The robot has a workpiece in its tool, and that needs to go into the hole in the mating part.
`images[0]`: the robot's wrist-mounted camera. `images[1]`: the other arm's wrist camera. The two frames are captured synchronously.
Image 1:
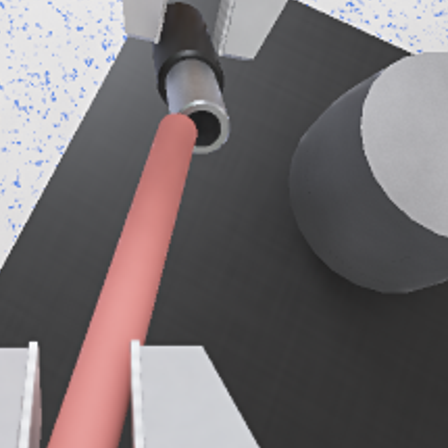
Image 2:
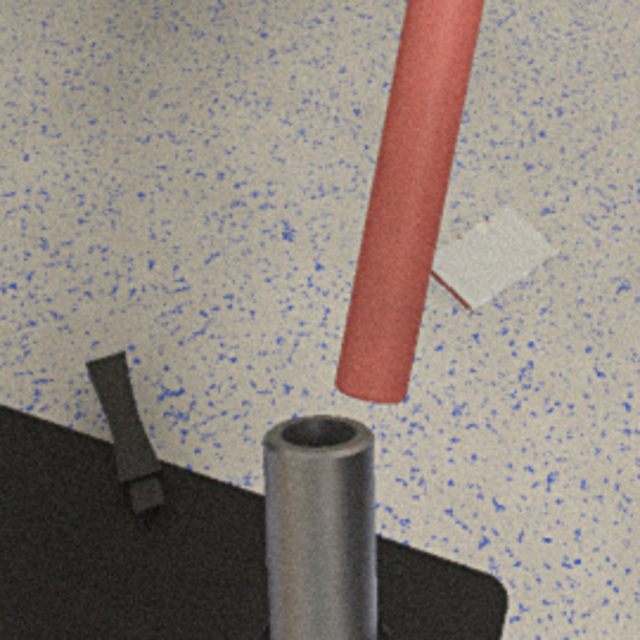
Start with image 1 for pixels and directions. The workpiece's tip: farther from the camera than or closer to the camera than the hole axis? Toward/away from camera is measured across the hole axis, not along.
closer
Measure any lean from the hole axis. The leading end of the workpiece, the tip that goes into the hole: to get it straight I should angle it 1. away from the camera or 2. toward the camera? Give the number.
1
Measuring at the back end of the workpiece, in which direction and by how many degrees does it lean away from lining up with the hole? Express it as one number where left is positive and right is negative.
+14°
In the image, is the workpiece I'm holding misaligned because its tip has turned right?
Yes
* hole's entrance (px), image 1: (201, 128)
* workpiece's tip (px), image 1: (178, 129)
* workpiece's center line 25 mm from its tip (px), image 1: (147, 230)
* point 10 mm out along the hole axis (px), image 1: (208, 159)
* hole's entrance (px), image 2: (318, 432)
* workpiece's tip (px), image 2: (369, 395)
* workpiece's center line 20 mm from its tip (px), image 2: (417, 147)
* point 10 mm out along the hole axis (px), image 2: (315, 313)
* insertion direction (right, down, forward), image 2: [0.01, 0.98, 0.21]
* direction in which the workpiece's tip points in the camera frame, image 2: [-0.19, 0.98, 0.09]
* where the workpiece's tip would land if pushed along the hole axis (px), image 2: (369, 434)
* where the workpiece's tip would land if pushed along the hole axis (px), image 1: (176, 120)
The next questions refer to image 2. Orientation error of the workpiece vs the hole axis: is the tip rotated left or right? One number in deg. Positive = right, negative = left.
-12
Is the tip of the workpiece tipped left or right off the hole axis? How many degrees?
12° left
